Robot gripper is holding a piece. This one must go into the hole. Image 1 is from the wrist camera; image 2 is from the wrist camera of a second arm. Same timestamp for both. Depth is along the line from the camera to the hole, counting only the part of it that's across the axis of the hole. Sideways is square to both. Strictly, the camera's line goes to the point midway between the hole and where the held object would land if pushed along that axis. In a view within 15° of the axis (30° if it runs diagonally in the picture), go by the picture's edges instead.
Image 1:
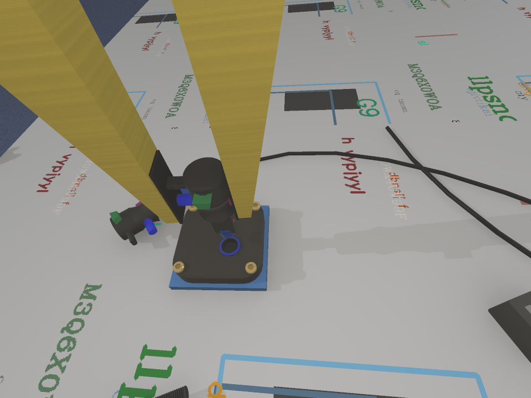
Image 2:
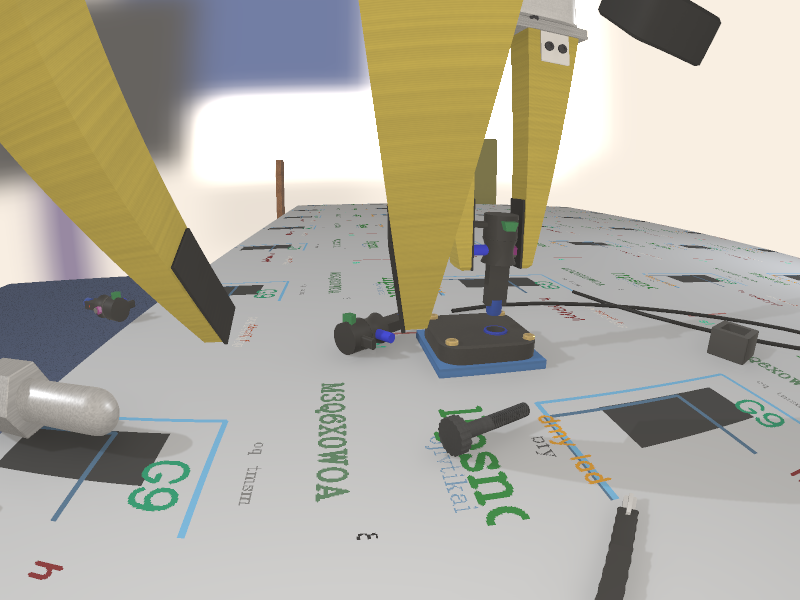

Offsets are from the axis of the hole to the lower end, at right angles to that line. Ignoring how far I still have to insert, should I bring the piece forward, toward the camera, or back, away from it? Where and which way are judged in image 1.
I should bring it forward.
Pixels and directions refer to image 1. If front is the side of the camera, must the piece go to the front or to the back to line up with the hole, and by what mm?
To the front, 4.0 mm.
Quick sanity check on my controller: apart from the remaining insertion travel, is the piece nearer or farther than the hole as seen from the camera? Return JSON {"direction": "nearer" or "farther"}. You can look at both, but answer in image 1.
{"direction": "farther"}
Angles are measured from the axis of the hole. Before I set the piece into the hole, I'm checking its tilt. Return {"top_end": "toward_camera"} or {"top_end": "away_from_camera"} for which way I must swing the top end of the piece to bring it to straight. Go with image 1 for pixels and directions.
{"top_end": "away_from_camera"}
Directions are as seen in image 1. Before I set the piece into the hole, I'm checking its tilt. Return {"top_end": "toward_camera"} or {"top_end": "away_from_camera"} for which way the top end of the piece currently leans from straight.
{"top_end": "toward_camera"}
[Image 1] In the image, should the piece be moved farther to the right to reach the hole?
No
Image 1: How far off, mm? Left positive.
-1.8 mm
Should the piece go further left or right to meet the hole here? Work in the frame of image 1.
left
